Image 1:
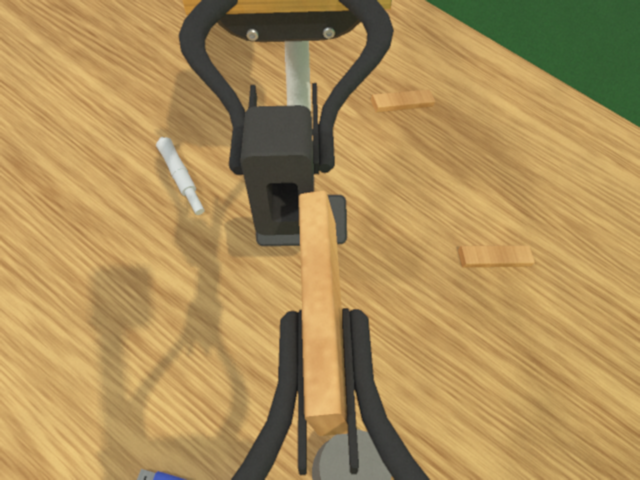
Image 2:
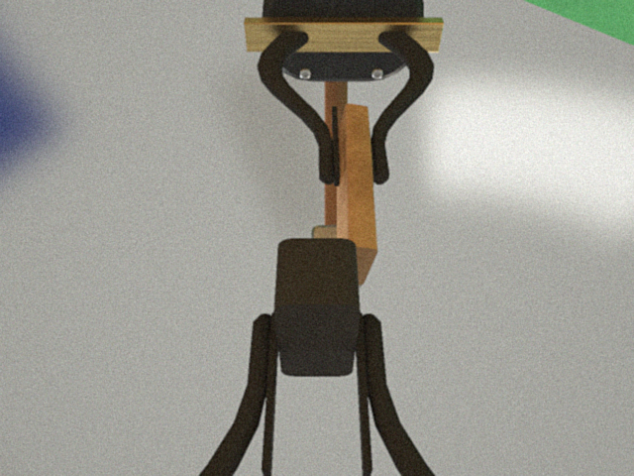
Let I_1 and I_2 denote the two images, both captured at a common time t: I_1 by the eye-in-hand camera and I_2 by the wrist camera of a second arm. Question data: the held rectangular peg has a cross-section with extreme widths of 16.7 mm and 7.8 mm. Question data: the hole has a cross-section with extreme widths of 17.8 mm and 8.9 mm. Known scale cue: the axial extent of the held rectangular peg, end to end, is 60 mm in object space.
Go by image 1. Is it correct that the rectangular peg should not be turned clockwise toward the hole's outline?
No
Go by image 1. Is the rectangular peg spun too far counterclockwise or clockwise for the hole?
Counterclockwise
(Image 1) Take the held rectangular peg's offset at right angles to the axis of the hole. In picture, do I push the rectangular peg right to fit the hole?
No
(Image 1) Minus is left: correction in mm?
-10 mm
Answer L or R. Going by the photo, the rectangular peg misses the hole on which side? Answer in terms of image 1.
R
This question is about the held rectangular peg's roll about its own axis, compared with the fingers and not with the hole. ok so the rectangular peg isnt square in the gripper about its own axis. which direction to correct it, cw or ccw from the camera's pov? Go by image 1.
cw
